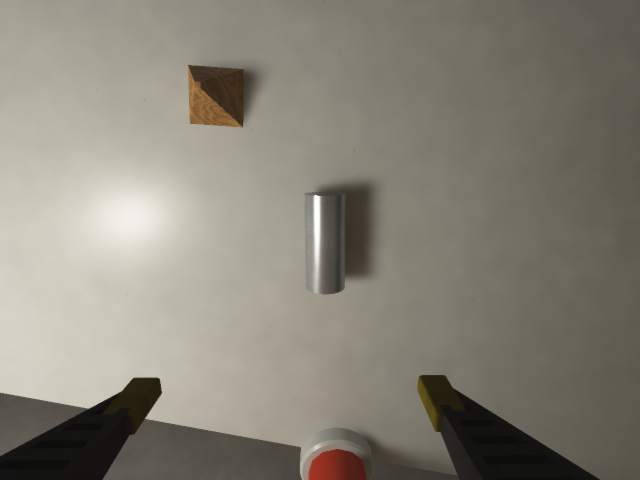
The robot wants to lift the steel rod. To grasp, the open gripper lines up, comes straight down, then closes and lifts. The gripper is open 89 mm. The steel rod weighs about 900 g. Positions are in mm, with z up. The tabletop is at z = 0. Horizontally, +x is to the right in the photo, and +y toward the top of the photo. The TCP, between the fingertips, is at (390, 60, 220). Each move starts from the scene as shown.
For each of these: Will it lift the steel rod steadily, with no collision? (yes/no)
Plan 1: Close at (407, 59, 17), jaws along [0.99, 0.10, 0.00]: yes
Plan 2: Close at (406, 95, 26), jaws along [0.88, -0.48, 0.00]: no
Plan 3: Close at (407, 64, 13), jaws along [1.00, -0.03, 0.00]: yes
